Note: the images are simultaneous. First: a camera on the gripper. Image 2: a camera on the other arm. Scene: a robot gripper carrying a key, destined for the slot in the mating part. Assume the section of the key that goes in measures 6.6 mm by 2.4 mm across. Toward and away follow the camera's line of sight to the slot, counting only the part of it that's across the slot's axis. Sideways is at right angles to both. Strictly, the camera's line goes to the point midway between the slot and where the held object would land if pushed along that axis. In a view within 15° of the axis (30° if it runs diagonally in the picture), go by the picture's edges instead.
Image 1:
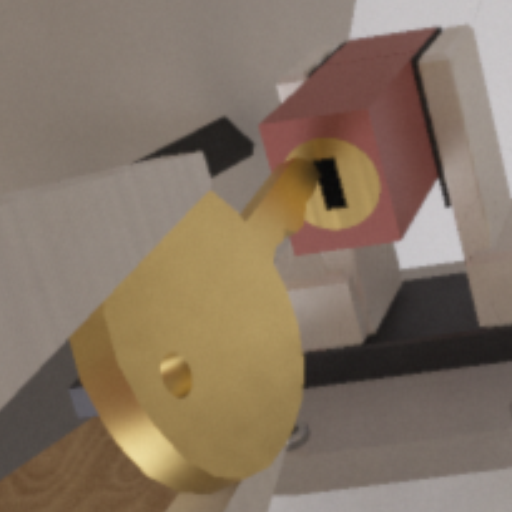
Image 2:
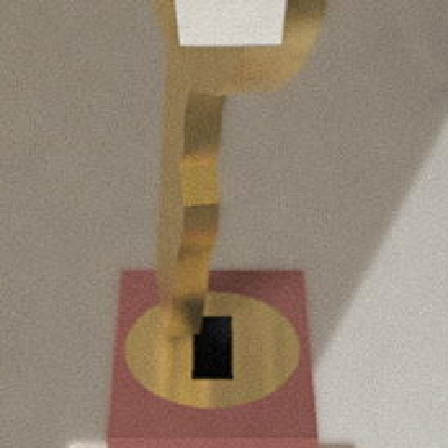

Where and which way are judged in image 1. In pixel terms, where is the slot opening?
(330, 183)
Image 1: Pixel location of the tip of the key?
(307, 172)
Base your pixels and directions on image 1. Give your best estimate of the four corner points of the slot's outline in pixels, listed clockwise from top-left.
(312, 159), (335, 156), (348, 207), (326, 210)
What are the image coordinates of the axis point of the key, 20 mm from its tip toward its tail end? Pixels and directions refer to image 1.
(252, 251)
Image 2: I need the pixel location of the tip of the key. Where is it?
(180, 326)
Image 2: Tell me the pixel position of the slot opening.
(212, 347)
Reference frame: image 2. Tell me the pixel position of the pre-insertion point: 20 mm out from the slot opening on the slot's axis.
(212, 88)
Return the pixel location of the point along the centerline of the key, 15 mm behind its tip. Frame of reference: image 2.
(194, 142)
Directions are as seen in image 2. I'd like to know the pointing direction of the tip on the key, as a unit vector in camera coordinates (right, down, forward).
[-0.08, 0.67, 0.74]
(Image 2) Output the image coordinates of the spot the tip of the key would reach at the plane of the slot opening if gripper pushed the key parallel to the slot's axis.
(180, 329)
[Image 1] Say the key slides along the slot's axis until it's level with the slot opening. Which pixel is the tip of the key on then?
(308, 171)
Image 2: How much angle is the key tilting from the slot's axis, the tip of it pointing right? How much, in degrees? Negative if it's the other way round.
-5
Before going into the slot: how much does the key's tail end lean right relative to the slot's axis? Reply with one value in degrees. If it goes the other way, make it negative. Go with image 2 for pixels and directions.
5
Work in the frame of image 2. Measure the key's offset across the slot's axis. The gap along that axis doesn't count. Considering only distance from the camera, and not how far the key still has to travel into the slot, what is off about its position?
It is too far from the camera
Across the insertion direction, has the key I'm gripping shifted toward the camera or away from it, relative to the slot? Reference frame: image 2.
It has shifted away from the camera.
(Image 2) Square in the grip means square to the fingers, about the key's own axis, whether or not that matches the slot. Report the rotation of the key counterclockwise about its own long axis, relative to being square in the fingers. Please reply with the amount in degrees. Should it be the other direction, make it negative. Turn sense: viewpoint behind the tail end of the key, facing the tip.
16
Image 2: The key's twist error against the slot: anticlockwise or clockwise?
The twist error is anticlockwise.
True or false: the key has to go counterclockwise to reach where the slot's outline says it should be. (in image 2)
False.
